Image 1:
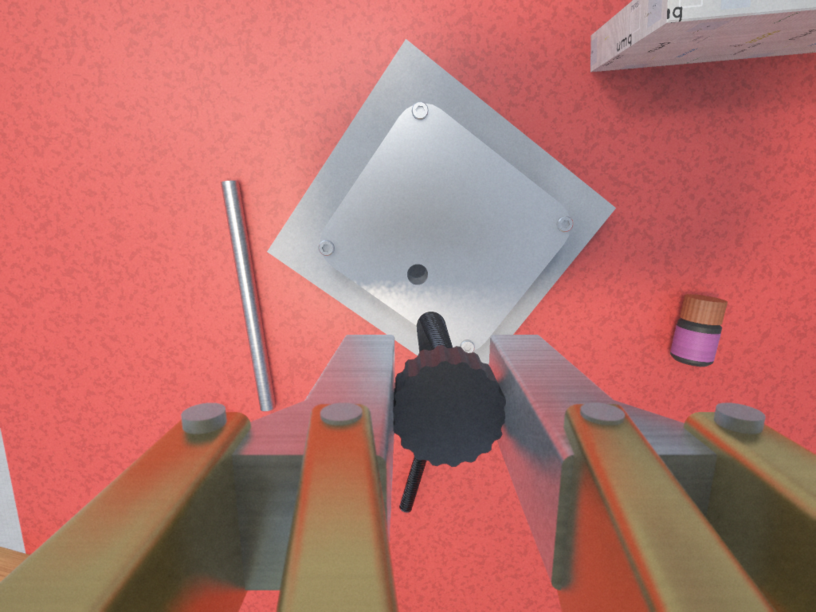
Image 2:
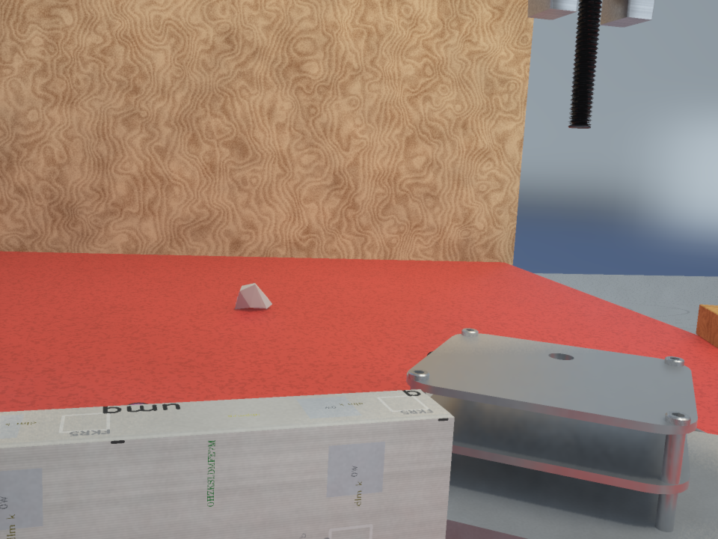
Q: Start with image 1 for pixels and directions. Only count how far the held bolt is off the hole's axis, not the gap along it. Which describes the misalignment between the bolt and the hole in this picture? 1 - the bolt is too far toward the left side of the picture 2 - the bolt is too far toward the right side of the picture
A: 2

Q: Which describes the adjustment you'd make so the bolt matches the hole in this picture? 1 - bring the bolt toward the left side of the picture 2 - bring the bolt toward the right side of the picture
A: 1
